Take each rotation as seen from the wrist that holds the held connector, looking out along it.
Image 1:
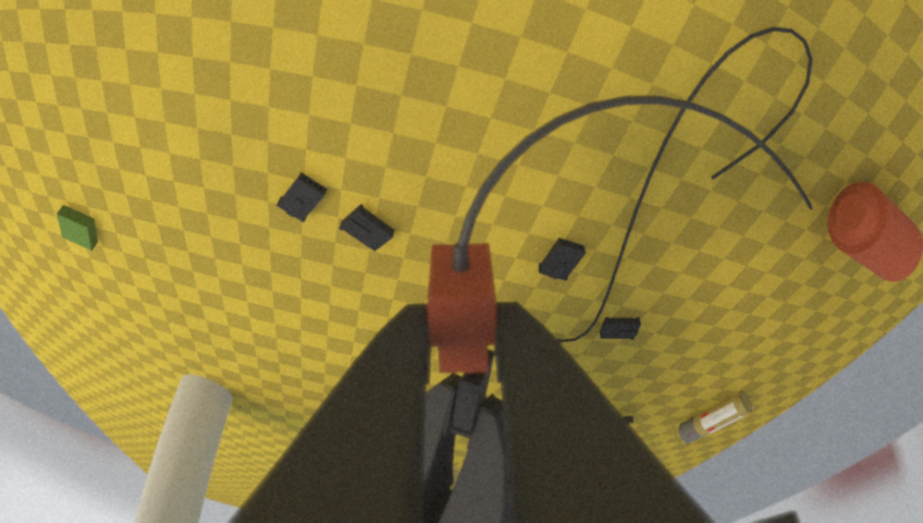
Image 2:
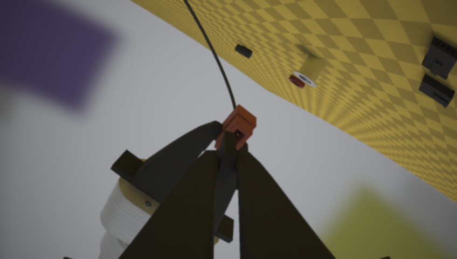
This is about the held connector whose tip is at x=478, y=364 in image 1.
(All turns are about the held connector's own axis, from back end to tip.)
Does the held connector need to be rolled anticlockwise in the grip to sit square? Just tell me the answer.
Yes
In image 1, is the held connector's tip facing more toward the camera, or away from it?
Toward
